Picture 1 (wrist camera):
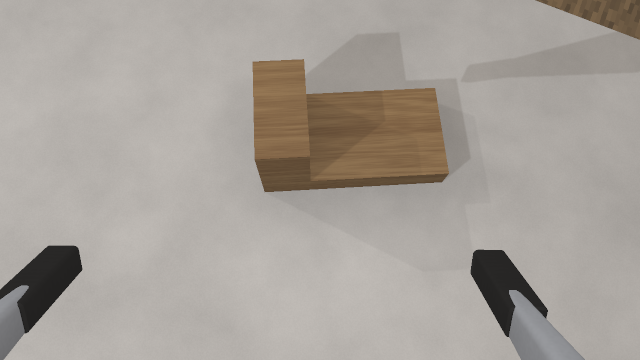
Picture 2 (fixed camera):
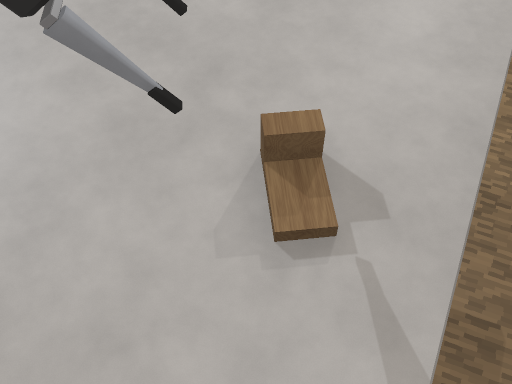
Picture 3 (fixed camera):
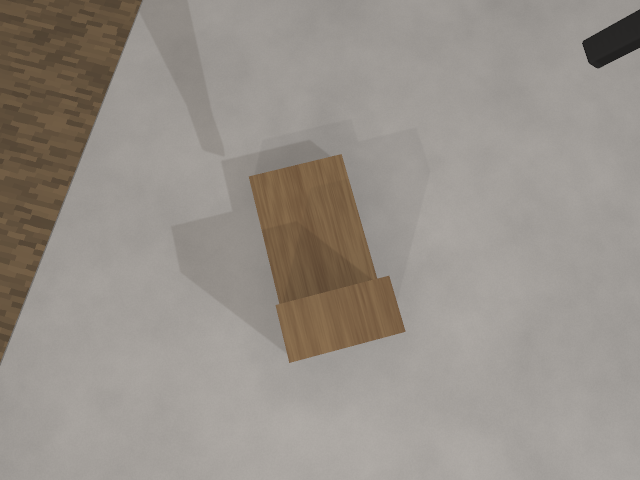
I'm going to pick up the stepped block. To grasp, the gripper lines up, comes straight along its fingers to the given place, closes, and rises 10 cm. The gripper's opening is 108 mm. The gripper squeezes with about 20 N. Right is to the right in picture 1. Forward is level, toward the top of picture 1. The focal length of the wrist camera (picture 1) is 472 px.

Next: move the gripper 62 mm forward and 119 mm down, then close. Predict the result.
A finger catches its edge, and pushes it aside.

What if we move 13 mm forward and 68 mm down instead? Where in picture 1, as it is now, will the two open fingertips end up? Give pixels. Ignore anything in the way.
(160, 255) and (416, 257)

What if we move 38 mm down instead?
(130, 276) and (437, 279)

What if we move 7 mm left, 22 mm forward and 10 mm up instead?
(50, 169) and (448, 174)

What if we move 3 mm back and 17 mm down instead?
(105, 276) and (454, 280)

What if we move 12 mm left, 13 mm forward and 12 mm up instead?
(22, 201) and (435, 205)

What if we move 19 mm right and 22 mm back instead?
(140, 344) and (552, 347)

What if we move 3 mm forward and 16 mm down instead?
(107, 257) and (453, 261)
